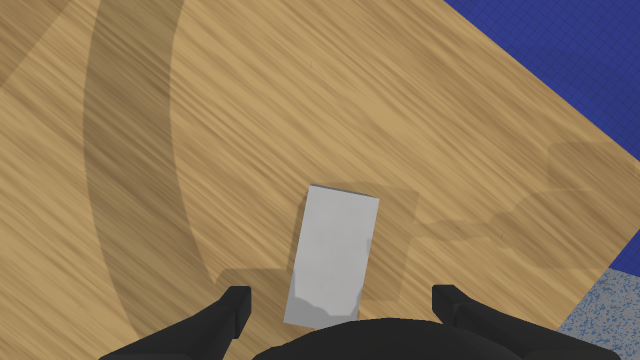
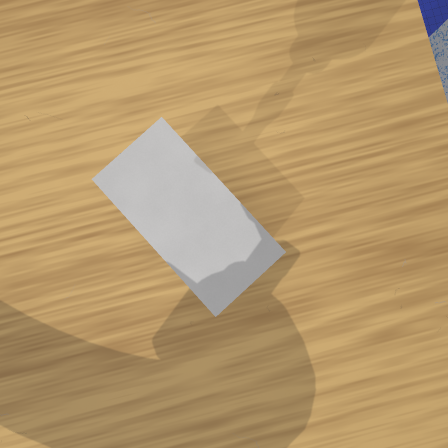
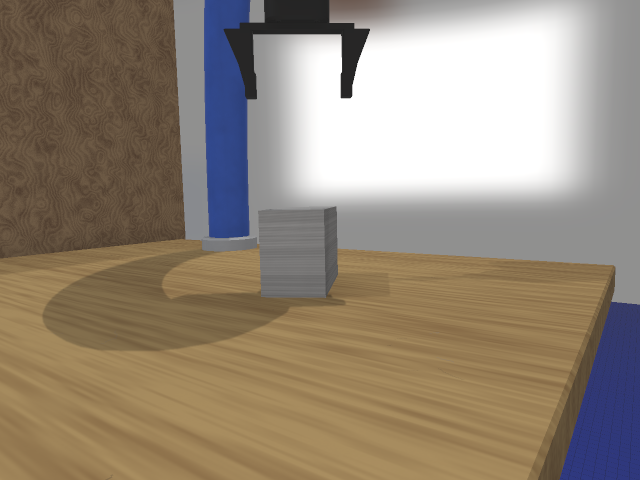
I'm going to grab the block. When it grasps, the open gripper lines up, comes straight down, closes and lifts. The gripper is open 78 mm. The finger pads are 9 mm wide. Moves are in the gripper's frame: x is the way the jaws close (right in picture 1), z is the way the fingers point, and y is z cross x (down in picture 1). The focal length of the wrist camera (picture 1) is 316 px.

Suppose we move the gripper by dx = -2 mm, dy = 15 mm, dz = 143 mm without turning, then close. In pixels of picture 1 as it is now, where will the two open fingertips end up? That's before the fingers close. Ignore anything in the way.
[283, 253] and [371, 253]

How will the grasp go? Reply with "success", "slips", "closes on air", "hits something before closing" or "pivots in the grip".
success
